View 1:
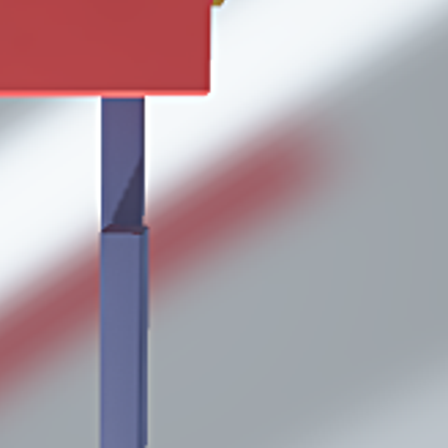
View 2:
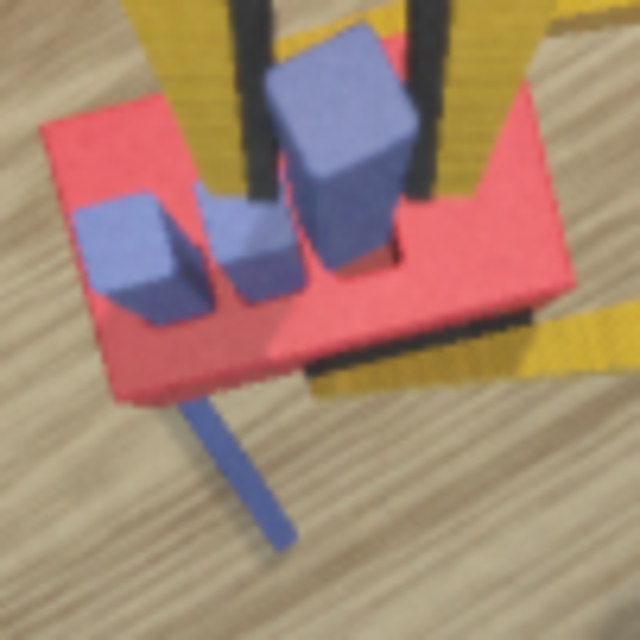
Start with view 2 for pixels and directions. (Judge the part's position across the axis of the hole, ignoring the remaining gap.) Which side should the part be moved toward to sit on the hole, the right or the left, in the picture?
right
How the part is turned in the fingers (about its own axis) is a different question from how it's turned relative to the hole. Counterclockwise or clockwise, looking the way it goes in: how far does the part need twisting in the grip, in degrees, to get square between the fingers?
clockwise, 27 degrees
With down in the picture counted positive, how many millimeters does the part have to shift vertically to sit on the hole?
-0.9 mm
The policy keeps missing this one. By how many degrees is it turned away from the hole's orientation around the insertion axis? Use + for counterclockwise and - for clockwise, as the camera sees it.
13°
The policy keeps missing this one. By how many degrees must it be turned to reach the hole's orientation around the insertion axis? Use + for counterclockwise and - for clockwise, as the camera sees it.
-13°
